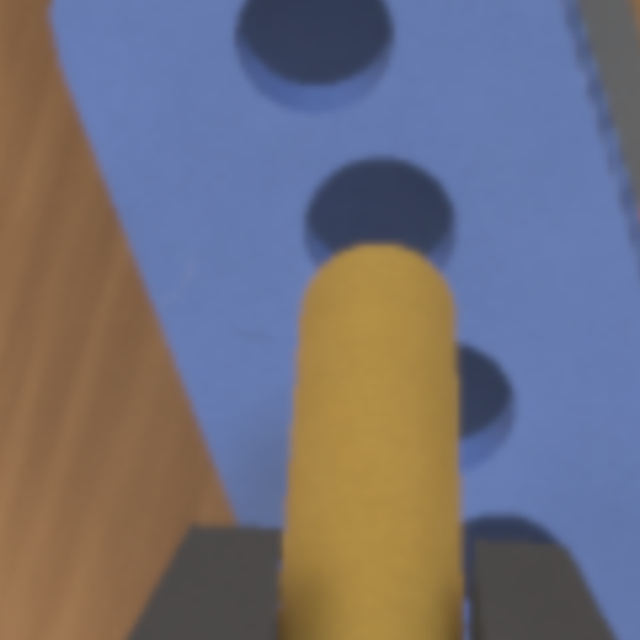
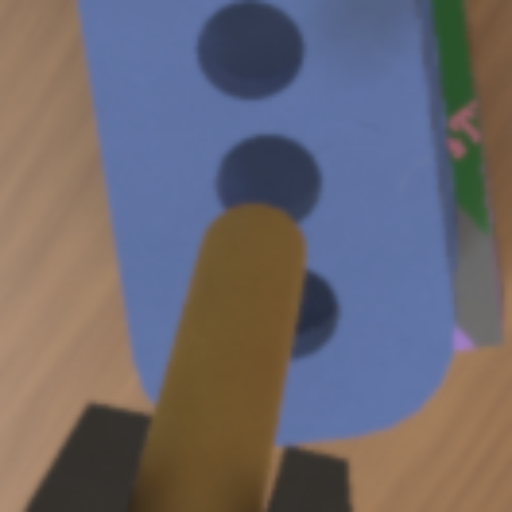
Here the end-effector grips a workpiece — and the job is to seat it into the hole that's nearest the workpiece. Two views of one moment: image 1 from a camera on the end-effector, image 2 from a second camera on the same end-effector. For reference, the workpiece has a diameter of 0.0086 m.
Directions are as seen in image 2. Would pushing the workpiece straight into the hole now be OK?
Yes. It's lined up and straight, so push it straight in.
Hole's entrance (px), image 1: (380, 229)
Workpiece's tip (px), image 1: (377, 317)
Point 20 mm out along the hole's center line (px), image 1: (376, 379)
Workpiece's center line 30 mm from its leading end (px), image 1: (371, 585)
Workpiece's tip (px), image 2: (253, 253)
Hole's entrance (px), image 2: (268, 183)
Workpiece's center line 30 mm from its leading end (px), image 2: (206, 464)
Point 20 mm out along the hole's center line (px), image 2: (243, 298)
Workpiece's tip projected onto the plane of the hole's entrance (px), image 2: (268, 184)
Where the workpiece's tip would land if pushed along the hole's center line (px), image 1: (379, 227)
